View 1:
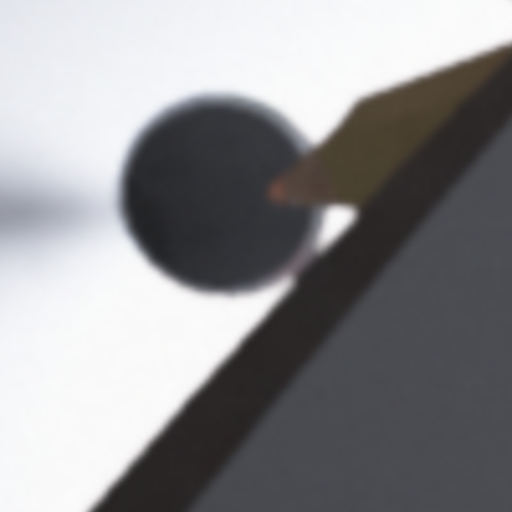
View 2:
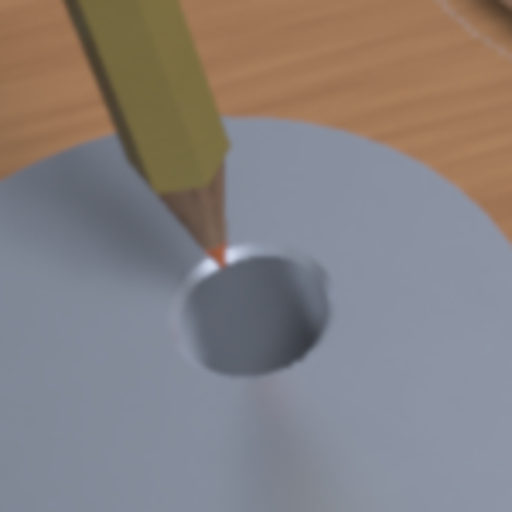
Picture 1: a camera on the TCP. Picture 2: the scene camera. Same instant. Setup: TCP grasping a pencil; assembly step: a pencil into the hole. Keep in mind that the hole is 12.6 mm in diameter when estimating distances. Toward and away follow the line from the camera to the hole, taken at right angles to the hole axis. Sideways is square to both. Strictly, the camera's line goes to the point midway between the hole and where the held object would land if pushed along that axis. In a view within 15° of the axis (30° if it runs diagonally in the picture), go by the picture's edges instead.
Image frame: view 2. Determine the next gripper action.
It's lined up and straight, so guide it straight in.
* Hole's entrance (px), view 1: (226, 194)
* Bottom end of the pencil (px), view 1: (275, 193)
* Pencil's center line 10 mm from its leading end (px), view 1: (348, 169)
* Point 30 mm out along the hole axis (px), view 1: (450, 115)
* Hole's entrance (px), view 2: (252, 310)
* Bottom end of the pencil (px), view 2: (221, 264)
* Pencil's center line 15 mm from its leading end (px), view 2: (177, 149)
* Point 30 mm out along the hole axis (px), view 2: (168, 78)
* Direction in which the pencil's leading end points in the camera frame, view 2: [0.05, 0.53, 0.85]
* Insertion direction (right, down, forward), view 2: [0.04, 0.53, 0.85]
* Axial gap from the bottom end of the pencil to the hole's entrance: 7.5 mm
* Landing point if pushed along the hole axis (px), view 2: (241, 318)
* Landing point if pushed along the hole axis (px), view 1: (225, 211)
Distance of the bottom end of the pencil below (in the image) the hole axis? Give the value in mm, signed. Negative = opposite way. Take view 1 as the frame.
1.0
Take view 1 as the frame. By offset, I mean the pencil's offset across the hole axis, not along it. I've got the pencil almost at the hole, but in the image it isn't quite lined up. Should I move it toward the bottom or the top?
top
